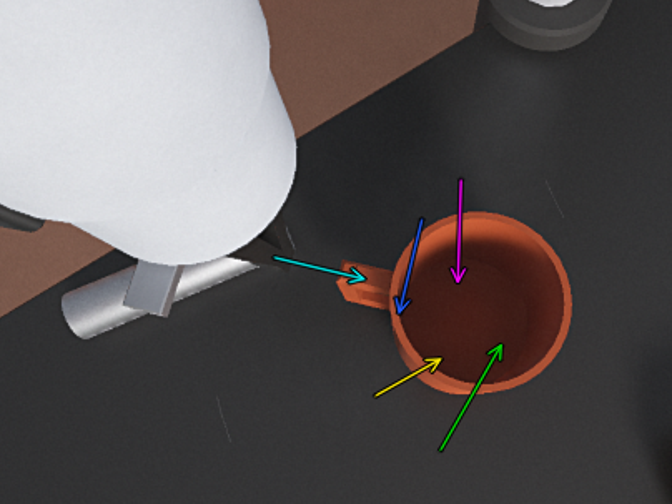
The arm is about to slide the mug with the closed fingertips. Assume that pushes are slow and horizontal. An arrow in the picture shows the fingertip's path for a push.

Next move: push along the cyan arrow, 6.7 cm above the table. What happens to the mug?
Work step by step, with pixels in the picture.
The push goes from (274, 257) to (363, 278).
In the picture, it goes mostly right.
The center of mass is at (458, 311). Projected to the push's height, it's at (463, 303).
The push's line passes through the center of mass.
Pushing right, through the center of mass, slides it with almost no turn.
Answer: It slides along with almost no turn.
